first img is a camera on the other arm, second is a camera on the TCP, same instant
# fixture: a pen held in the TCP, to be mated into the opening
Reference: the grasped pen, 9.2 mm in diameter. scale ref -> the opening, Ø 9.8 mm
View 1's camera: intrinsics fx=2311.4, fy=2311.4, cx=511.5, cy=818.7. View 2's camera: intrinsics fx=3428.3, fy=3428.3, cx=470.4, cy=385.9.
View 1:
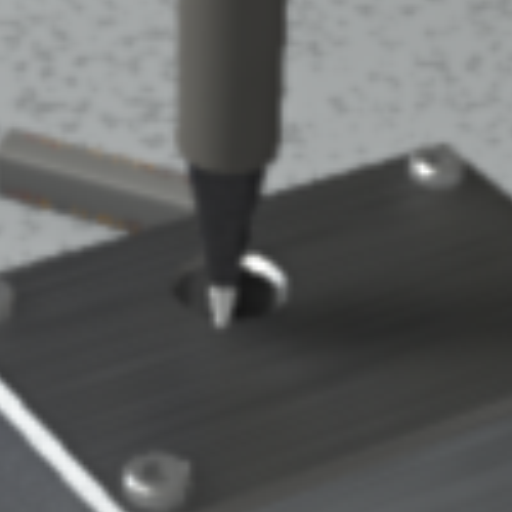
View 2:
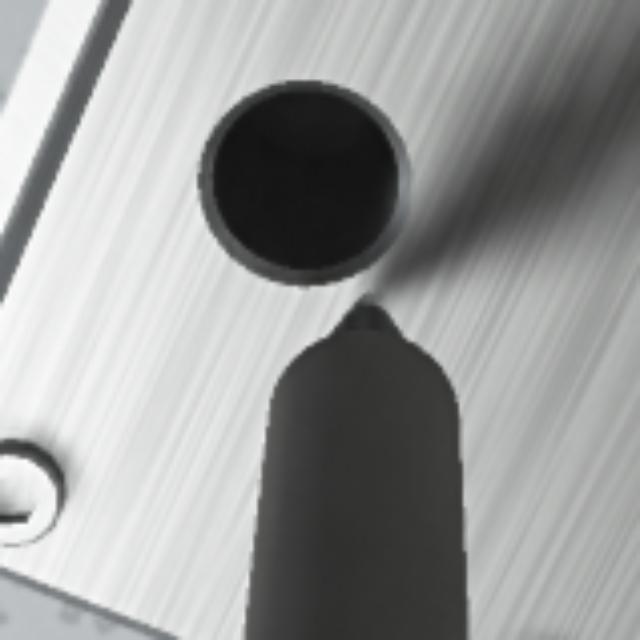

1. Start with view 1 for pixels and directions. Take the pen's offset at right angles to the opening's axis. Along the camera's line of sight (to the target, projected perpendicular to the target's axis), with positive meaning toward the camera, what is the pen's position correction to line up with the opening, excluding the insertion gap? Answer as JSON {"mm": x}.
{"mm": -7.0}

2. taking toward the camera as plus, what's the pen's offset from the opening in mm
+7.0 mm
